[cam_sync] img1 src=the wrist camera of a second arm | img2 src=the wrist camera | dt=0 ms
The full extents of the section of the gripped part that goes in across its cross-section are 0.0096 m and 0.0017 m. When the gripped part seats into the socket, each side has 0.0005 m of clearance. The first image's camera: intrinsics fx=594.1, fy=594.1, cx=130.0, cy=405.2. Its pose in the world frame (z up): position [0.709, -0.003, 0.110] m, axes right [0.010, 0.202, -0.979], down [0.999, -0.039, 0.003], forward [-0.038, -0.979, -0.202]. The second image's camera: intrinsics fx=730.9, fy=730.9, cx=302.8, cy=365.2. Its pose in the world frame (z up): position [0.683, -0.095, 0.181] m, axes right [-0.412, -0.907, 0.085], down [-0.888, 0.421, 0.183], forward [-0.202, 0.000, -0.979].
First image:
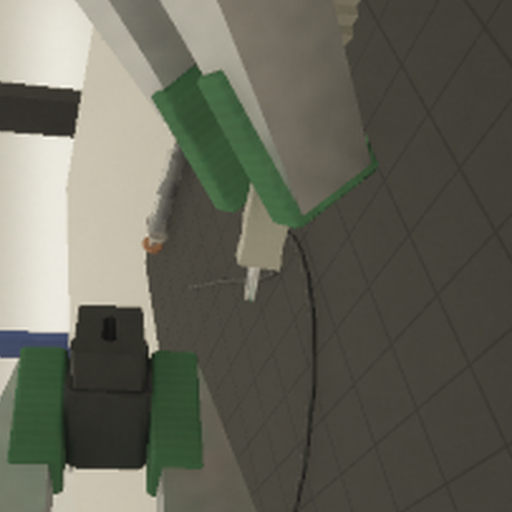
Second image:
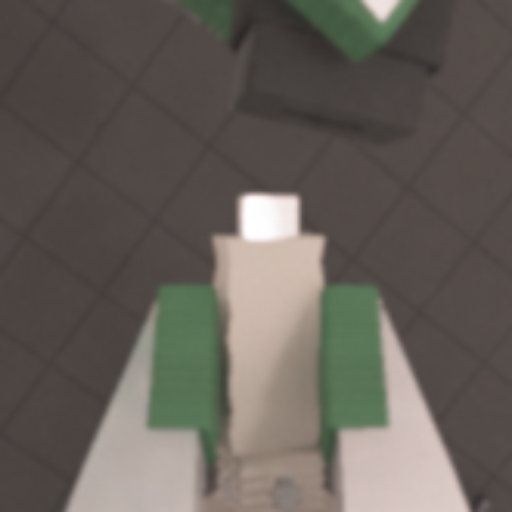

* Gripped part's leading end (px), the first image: (249, 296)
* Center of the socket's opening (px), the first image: (110, 327)
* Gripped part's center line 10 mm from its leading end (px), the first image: (261, 238)
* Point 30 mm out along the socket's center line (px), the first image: (115, 152)
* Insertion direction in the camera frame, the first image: [-0.05, 0.84, 0.54]
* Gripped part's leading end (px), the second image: (268, 196)
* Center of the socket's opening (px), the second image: (321, 120)
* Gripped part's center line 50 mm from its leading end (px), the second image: (269, 501)
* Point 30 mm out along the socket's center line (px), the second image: (278, 367)
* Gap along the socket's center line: 7 mm
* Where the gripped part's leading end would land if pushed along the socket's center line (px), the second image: (276, 148)
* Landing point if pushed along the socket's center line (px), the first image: (243, 332)
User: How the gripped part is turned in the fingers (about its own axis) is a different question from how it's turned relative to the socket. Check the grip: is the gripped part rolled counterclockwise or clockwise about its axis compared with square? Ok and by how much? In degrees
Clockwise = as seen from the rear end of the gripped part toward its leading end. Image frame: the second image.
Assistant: Clockwise, 21°
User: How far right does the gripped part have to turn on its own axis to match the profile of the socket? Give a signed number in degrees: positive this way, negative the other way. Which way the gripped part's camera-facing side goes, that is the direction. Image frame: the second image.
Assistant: -10
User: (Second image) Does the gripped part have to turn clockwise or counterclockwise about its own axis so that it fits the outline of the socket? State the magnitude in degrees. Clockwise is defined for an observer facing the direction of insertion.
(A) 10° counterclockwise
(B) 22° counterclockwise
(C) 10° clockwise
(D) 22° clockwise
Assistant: A
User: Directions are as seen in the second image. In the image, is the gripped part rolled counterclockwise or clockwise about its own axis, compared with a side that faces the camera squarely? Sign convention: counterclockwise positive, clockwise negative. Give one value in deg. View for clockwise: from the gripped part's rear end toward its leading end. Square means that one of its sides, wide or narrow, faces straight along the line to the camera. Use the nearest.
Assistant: -21
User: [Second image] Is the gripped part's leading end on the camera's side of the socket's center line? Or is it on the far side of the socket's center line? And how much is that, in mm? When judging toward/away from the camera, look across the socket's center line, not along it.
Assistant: Far side, 24 mm
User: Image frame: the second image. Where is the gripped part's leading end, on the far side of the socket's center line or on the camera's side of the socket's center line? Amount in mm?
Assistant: Far side, 24 mm
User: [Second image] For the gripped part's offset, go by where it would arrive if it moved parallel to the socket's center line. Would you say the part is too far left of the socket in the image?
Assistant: Yes
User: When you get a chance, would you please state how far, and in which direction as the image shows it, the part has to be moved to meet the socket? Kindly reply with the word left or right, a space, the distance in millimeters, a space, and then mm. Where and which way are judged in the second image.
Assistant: right 5 mm
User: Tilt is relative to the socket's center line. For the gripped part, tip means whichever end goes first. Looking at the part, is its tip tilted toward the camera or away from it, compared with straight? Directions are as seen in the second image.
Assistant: toward
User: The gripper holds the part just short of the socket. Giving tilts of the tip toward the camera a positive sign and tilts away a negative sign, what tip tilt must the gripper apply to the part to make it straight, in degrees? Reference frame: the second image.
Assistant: -7°
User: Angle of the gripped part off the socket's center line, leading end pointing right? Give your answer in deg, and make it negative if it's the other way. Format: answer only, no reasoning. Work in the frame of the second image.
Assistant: -10
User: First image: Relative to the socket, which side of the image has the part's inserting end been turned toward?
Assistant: Left
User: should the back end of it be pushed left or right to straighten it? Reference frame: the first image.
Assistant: left
